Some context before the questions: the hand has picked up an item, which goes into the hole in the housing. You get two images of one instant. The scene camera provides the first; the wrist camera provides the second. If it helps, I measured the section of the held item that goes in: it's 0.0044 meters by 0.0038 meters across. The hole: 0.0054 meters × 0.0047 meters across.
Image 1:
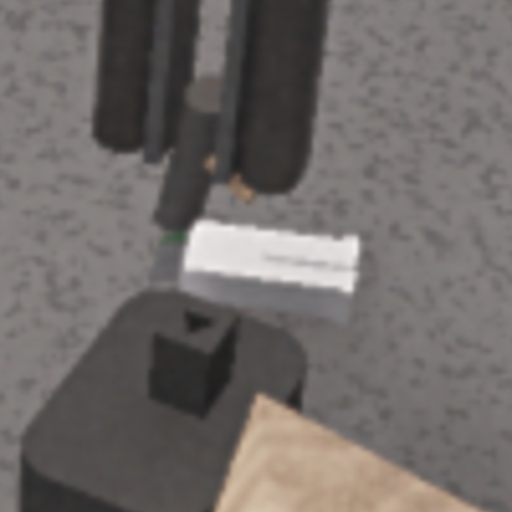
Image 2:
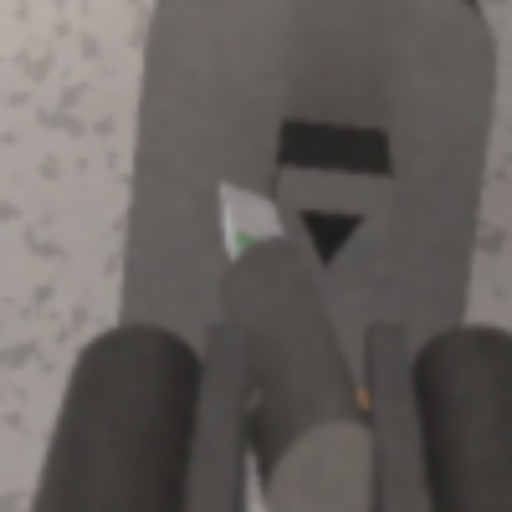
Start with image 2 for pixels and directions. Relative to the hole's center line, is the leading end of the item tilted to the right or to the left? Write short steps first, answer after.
Leading end at [238, 205]
30 mm back along its center line: [301, 411]
If it were straight, that would be at [220, 370]
The difference has a component of 82.5 px to the right
At about 16.76 px/mm, that's 82.5 / 16.76 = 4.9 mm
Its back end leans asin(4.9 / 30) = 9° that way, so its leading end points to the left
So: left
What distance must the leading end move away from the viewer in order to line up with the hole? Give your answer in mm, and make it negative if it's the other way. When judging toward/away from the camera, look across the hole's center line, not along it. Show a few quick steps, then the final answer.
Image 2: leading end at [238, 205], hole at [329, 231]
Image 1: leading end at [160, 276], hole at [196, 321]
Let g be the gap along the axis, d the offset away from image 2's camera, and s the offset to the right in image 2
s ≈ -7.0 mm
In image 2 it looks -2.2 mm out along the axis: 0.34 g + 0.94 d + 0.07 s = -2.2
In image 1 it looks 5.8 mm out along the axis: 0.73 g - 0.65 d - 0.21 s = 5.8
Solving: g = 3.3 mm, d = -3.0 mm
So: 3.0
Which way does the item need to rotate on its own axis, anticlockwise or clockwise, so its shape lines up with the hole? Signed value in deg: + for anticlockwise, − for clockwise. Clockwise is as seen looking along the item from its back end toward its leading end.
19
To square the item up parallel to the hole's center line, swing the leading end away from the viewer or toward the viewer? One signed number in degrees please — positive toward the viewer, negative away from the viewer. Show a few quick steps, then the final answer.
Leading end at [238, 205]
30 mm back along its center line: [301, 411]
If it were straight, that would be at [220, 370]
The difference has a component of 42.4 px away from the viewer
At about 15.68 px/mm, that's 42.4 / 15.68 = 2.7 mm
Its back end leans asin(2.7 / 30) = 5° that way, so its leading end points toward the viewer
So: -5
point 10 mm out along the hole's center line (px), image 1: [202, 268]
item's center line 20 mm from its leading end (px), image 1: [187, 182]
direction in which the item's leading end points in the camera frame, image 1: [-0.23, 0.69, 0.68]
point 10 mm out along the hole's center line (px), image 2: [331, 278]
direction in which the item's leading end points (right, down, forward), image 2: [-0.16, -0.28, 0.95]
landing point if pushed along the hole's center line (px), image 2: [240, 191]
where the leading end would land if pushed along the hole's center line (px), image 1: [158, 293]
